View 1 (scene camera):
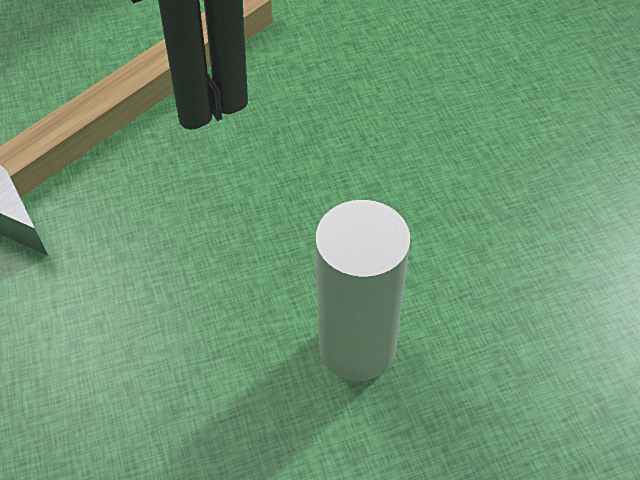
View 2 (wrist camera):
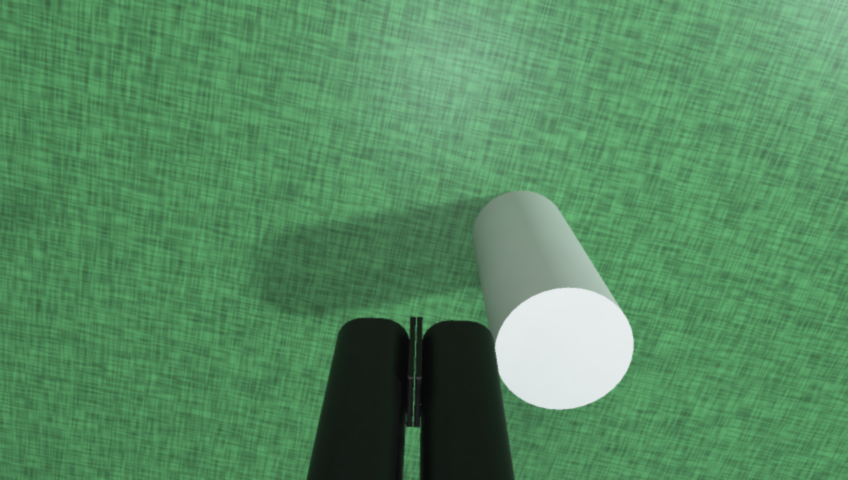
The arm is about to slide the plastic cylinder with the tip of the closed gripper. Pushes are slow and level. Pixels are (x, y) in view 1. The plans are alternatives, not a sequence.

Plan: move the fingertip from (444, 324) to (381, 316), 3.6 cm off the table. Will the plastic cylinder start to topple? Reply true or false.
false

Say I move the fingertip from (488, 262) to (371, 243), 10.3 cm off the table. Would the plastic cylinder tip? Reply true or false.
true

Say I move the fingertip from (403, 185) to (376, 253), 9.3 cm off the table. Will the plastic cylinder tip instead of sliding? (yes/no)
yes

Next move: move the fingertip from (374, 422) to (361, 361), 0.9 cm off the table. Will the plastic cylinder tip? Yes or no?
No
